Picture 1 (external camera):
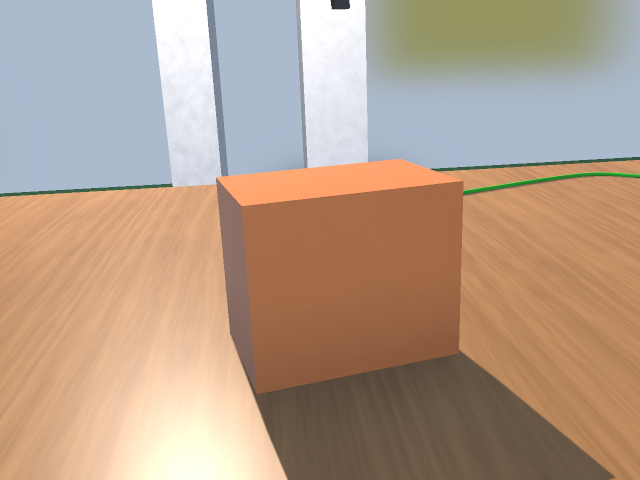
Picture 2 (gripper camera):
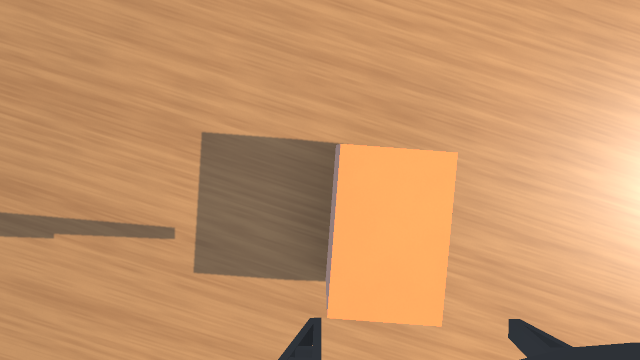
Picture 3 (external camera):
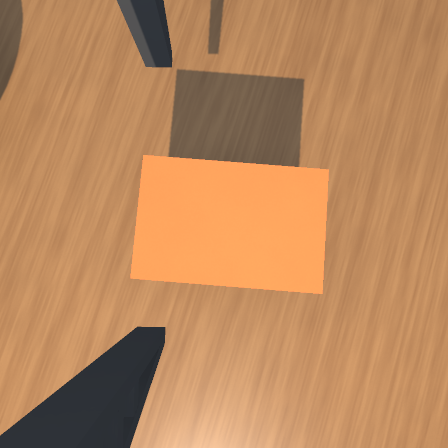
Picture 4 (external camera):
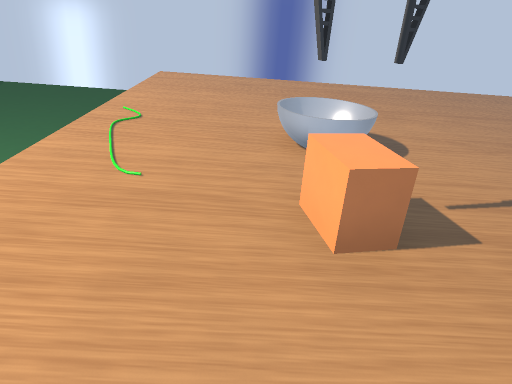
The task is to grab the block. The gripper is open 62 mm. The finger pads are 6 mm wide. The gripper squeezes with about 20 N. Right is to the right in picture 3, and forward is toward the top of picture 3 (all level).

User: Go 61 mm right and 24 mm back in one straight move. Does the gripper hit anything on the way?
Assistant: No
